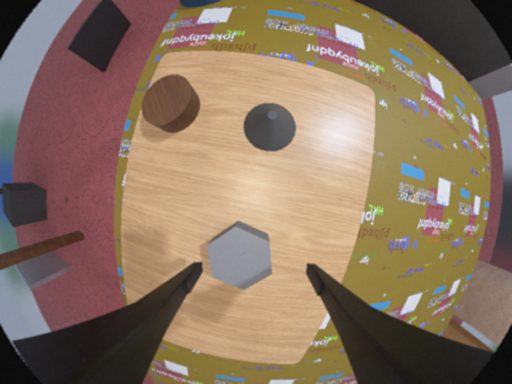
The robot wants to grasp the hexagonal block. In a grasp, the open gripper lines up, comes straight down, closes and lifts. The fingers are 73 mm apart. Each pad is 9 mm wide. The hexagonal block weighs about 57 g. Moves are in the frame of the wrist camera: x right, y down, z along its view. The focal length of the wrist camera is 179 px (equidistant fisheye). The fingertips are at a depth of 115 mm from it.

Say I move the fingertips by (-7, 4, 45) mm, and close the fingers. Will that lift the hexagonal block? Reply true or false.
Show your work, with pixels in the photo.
Open fingertips: (208, 251) and (285, 253)
Their height above the table: 11 mm
Way in: clear.
The fingers overlap it by 13 mm from their tips.
Width at the pads: 55 mm
Once gripped, the pads press on it head-on.
Weight: about 57 g
Center of mass: (240, 255), 2 mm horizontally from the middle of where it's gripped
The pads can hold that.
Answer: true

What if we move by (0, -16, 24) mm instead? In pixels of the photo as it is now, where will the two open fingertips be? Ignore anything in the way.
(209, 237) and (299, 238)

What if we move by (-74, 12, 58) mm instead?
(157, 249) and (218, 256)

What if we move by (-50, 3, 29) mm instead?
(161, 251) and (238, 258)
